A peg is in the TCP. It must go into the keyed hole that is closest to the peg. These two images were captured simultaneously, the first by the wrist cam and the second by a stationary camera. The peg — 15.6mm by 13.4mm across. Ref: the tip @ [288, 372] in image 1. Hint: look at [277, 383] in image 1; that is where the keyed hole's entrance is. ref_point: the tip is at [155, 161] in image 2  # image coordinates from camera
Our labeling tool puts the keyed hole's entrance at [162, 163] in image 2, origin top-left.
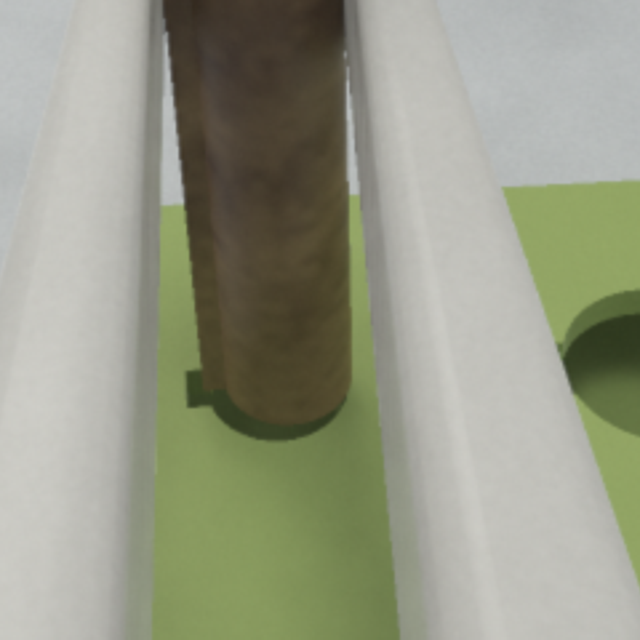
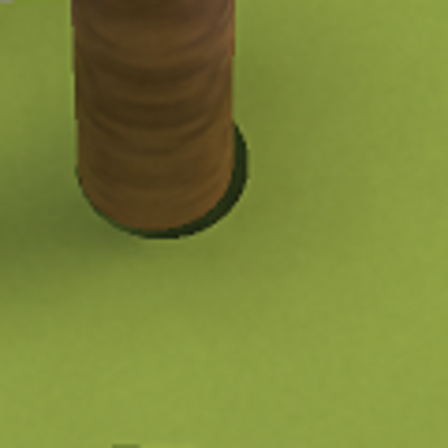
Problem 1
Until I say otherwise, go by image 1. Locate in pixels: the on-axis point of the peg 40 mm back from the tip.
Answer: [271, 81]
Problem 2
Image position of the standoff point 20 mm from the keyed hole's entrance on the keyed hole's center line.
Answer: [272, 249]
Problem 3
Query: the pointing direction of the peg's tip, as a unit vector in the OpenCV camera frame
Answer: [0.05, 0.79, 0.62]
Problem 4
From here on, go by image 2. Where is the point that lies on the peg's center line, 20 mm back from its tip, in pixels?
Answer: [153, 40]
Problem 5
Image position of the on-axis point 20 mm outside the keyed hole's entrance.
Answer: [162, 47]
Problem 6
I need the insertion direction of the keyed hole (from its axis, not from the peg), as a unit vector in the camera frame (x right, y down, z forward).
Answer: [-0.01, 0.44, 0.90]
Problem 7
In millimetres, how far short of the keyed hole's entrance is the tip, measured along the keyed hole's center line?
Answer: 2 mm
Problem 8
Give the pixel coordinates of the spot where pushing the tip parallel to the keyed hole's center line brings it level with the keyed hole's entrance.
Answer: [155, 174]
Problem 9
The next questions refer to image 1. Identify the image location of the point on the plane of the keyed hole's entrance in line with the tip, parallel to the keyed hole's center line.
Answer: [288, 387]
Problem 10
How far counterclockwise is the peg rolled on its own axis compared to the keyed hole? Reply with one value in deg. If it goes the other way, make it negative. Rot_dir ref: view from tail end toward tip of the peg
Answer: -1
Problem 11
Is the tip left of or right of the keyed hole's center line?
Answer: right
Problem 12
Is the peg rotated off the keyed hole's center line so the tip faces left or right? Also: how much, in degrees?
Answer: right, 1°
